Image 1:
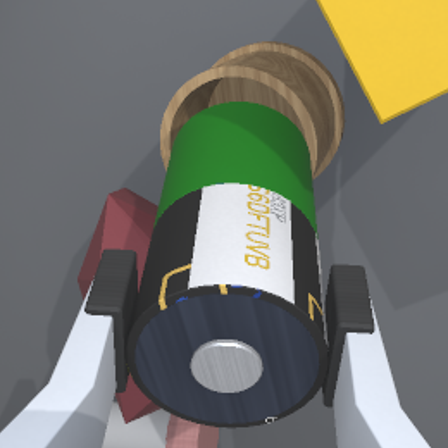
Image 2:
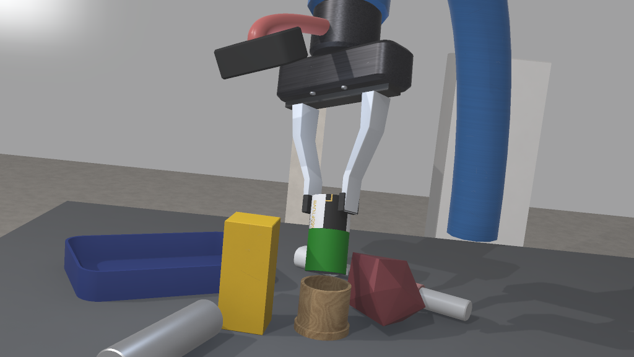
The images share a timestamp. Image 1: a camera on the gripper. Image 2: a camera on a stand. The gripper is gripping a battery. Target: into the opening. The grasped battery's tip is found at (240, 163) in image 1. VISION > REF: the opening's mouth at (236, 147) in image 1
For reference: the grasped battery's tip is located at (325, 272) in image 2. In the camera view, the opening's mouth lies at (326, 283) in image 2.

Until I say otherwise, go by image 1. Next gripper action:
Tilt the battery's rear end 12° left and 16° up in the image, pivoting on its tip. Shift the battery 3.1 mm left and 1.7 mm up in the image. Then guide it straight in.
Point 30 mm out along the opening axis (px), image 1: (197, 182)
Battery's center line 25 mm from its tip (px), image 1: (236, 227)
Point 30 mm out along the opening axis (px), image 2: (330, 246)
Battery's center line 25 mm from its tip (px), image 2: (328, 241)
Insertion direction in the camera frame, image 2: [-0.10, 0.98, 0.17]
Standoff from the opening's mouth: 7.5 mm
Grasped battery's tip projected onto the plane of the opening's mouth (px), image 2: (324, 281)
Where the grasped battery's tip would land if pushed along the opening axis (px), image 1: (248, 154)
